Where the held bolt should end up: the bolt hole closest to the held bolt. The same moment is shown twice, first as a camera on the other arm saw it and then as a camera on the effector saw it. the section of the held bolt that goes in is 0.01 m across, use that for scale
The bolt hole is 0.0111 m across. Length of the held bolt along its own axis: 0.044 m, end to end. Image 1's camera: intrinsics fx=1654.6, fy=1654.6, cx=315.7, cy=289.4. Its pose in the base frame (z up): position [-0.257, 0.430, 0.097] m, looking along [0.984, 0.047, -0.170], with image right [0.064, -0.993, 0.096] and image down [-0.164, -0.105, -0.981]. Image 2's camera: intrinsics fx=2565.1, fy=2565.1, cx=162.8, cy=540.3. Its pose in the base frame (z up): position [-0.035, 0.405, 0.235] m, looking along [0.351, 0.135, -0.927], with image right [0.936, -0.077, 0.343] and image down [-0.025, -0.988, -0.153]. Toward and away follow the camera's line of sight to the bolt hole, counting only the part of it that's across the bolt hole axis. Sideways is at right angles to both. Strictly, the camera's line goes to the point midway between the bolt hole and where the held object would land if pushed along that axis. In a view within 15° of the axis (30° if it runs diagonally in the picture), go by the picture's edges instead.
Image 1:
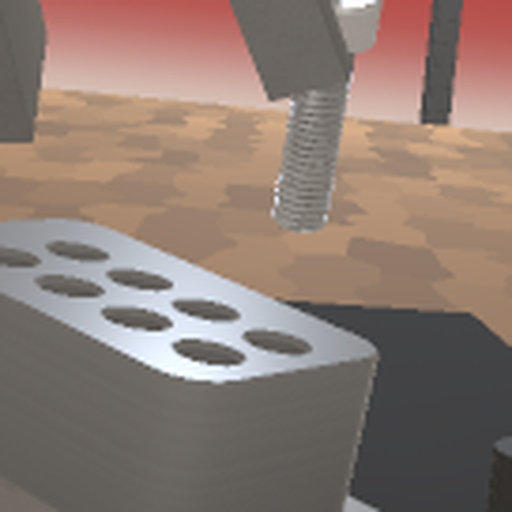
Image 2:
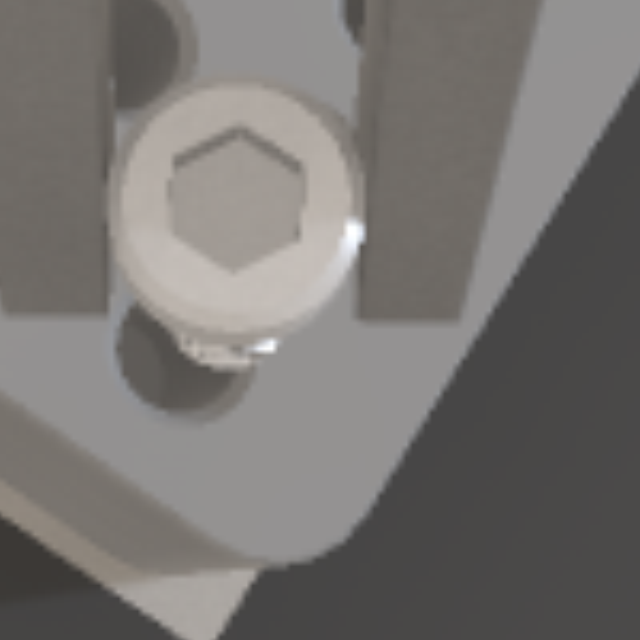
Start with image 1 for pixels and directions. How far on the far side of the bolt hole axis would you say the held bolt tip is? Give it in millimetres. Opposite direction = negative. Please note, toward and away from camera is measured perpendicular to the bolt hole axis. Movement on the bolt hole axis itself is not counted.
-4
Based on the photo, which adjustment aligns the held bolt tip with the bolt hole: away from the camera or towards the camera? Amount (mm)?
4 mm away
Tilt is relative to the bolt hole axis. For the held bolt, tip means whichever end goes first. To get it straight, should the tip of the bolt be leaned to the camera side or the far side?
Lean it 16° to the camera side.
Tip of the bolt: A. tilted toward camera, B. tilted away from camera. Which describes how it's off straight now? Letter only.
B
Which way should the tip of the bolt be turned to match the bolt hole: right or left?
Left
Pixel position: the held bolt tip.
(299, 220)
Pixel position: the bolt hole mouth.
(277, 342)
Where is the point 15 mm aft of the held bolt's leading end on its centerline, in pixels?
(311, 146)
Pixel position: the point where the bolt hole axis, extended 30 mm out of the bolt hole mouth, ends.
(309, 187)
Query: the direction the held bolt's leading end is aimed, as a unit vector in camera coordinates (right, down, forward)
[-0.15, 0.84, 0.52]
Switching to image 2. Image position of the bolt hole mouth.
(182, 347)
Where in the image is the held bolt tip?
(226, 306)
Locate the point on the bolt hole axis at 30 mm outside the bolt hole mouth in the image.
(295, 302)
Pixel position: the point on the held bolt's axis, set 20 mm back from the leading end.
(230, 264)
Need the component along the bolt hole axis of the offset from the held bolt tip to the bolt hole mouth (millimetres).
24
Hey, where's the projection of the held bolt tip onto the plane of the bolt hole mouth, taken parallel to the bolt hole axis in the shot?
(141, 342)
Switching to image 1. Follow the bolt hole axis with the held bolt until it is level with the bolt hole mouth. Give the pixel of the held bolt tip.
(273, 347)
